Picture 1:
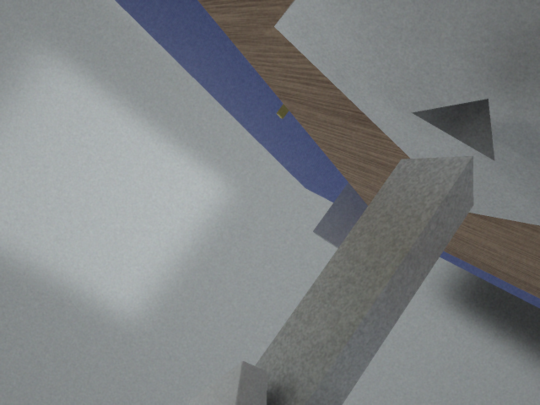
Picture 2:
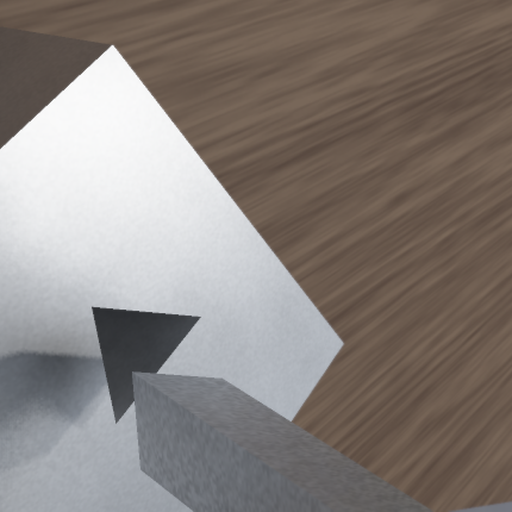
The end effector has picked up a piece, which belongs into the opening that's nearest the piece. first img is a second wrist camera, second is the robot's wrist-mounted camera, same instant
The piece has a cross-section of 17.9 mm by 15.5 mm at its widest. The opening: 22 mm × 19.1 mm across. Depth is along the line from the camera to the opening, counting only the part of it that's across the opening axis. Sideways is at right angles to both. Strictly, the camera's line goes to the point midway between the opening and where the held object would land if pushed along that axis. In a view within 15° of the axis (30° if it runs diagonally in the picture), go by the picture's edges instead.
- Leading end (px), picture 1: (447, 174)
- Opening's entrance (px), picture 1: (462, 125)
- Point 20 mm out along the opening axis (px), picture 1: (410, 198)
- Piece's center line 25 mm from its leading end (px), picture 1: (379, 274)
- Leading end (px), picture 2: (166, 406)
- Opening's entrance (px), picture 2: (138, 349)
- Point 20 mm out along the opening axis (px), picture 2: (218, 386)
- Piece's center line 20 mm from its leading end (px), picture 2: (250, 465)
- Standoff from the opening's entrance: 13.3 mm
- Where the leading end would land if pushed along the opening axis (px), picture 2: (115, 380)
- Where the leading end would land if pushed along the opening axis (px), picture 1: (484, 122)
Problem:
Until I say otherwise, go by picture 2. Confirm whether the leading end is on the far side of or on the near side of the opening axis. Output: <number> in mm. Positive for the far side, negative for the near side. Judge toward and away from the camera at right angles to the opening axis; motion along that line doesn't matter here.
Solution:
-0.8
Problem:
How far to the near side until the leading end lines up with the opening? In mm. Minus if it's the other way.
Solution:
-0.8
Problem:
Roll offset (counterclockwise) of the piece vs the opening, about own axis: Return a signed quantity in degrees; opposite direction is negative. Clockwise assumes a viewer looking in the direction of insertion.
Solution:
-3
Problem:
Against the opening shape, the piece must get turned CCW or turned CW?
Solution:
CCW
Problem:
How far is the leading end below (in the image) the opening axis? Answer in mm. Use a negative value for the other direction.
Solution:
5.9
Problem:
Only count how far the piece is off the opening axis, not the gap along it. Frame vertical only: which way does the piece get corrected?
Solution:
Toward the top
